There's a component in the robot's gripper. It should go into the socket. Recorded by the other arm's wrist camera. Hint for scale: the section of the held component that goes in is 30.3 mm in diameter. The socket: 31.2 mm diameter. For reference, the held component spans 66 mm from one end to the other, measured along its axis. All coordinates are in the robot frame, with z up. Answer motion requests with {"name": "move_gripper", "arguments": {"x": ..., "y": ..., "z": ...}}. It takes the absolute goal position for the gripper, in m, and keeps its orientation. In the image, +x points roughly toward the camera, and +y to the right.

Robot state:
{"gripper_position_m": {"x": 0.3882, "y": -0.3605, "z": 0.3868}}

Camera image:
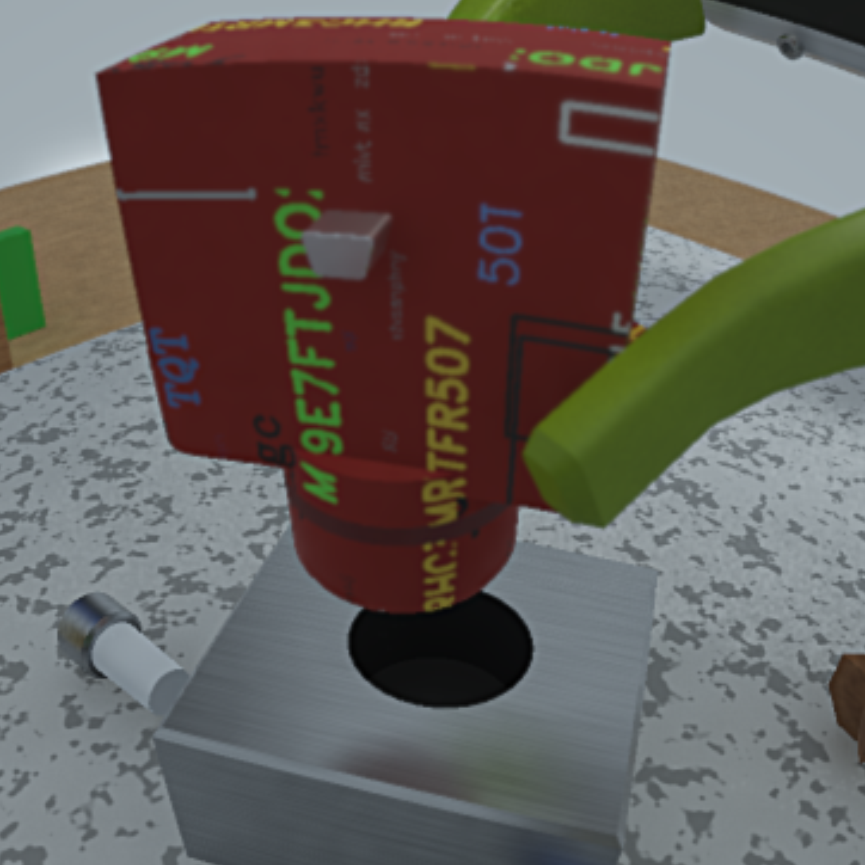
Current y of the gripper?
-0.3605
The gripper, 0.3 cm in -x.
{"name": "move_gripper", "arguments": {"x": 0.3852, "y": -0.3605, "z": 0.3868}}
